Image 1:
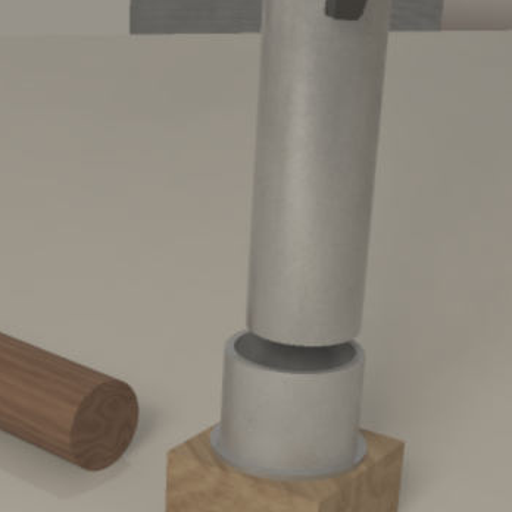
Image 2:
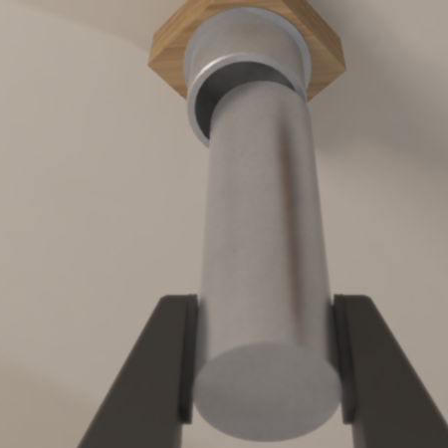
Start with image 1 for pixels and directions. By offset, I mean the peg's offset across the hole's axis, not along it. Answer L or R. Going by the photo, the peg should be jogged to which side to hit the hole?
L

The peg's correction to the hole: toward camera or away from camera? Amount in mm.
Toward camera, 4 mm.

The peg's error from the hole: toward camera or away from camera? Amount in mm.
Away from camera, 4 mm.

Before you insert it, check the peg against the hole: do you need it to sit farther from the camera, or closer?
Closer
